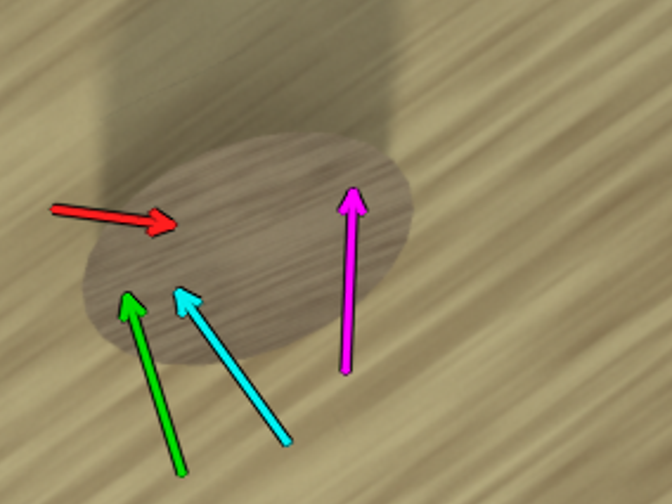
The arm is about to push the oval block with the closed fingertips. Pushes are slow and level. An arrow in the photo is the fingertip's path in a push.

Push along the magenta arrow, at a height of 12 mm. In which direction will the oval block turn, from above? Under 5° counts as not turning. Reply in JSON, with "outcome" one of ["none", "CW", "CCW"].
{"outcome": "CCW"}

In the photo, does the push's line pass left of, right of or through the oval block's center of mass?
Right of it

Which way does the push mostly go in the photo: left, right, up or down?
up

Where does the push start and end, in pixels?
From [345, 370] to [353, 192]
